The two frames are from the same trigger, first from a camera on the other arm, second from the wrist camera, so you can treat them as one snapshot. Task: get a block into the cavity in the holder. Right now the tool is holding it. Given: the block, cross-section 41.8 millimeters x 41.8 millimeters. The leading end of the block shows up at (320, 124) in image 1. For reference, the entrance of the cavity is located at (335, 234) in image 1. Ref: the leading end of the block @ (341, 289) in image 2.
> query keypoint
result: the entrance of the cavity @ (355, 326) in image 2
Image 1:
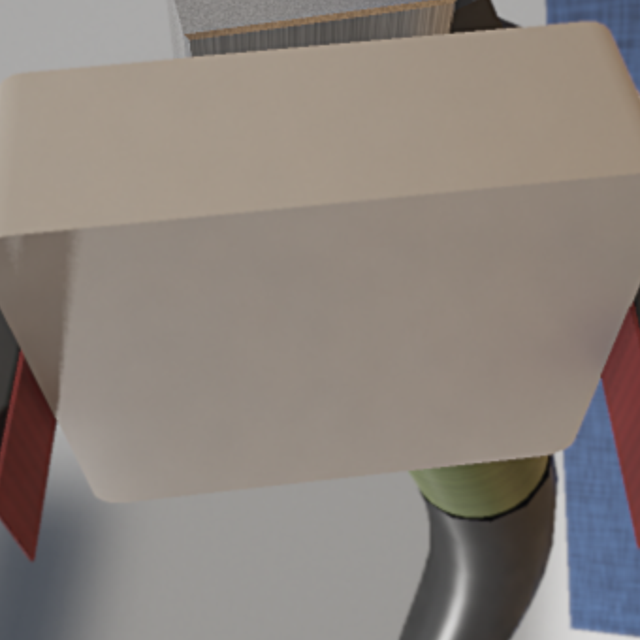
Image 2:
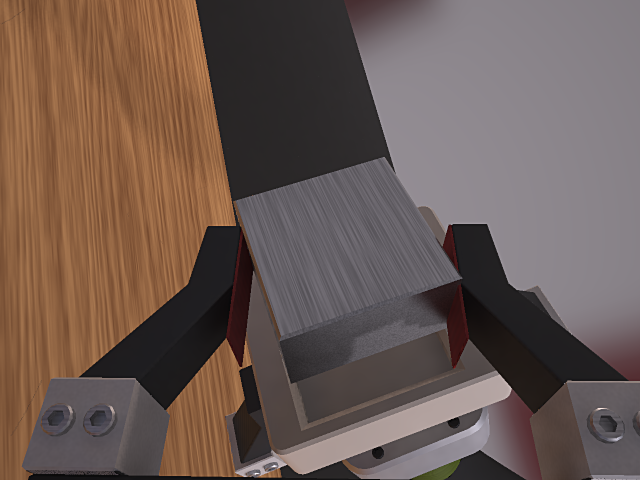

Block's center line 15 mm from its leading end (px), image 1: (299, 66)
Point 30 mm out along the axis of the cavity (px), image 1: (313, 98)
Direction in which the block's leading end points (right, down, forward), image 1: [0.25, 0.79, -0.57]
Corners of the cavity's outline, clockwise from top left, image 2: (270, 292), (396, 246), (455, 365), (306, 421)
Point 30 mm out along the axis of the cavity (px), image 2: (339, 275)
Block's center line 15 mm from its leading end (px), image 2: (339, 256)
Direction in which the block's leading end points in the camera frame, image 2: [0.06, 0.61, 0.79]
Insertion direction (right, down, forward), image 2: [0.20, 0.58, 0.79]
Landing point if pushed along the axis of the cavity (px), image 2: (354, 329)
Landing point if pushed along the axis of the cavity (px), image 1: (339, 238)
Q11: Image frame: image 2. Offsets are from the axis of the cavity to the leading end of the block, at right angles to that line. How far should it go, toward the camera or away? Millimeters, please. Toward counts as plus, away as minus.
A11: -1.0 mm
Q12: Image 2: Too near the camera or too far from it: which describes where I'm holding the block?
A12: Too near the camera.
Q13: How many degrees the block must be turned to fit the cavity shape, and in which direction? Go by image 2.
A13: 3° clockwise
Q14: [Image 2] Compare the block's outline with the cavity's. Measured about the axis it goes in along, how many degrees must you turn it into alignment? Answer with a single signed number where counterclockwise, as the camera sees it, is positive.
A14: -3 degrees
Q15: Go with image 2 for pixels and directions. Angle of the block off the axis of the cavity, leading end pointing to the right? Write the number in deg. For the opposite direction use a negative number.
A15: -8
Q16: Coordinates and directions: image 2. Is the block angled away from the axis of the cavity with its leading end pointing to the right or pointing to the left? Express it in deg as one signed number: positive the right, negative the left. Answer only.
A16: -8
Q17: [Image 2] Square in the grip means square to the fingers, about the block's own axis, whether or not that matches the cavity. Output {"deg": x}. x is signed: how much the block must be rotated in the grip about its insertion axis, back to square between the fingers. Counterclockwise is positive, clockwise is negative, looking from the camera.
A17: {"deg": -21}
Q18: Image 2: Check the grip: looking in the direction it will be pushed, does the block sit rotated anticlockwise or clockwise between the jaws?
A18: It sits rotated anticlockwise between the jaws.
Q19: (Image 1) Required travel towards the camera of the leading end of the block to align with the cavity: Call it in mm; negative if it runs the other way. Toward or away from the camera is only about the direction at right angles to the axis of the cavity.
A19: 1.0
